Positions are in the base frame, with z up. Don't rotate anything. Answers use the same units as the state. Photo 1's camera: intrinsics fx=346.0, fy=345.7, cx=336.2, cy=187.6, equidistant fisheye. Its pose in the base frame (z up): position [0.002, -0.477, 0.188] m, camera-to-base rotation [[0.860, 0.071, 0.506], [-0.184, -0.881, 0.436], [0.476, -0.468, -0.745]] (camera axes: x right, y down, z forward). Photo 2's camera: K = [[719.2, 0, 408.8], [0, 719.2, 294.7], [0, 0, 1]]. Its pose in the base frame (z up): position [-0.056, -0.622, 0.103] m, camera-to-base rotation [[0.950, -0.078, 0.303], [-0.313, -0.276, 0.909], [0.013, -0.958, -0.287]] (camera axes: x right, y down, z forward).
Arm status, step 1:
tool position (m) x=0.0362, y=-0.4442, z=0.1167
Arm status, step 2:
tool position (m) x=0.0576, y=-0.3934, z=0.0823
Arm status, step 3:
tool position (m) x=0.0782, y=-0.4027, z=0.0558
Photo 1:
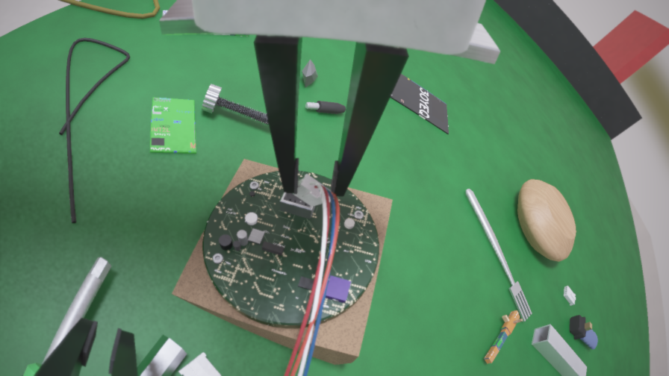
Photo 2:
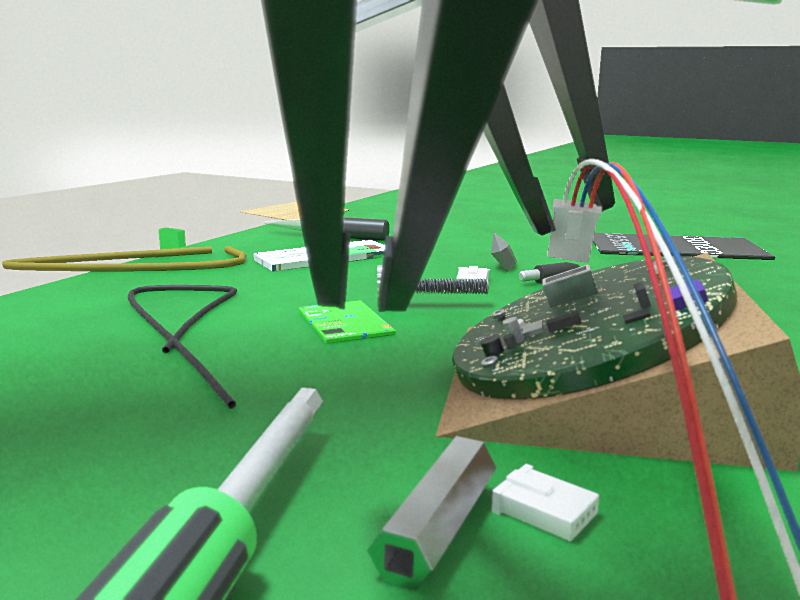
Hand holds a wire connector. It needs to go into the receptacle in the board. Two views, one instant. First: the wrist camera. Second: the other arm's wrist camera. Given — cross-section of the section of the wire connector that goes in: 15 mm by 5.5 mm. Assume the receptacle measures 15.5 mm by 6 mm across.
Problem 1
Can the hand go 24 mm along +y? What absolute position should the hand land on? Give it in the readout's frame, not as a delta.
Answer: x=0.0782, y=-0.3787, z=0.0558

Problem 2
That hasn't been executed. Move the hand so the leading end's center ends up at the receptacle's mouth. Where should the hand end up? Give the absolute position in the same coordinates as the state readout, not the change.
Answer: x=0.0784, y=-0.4016, z=0.0487
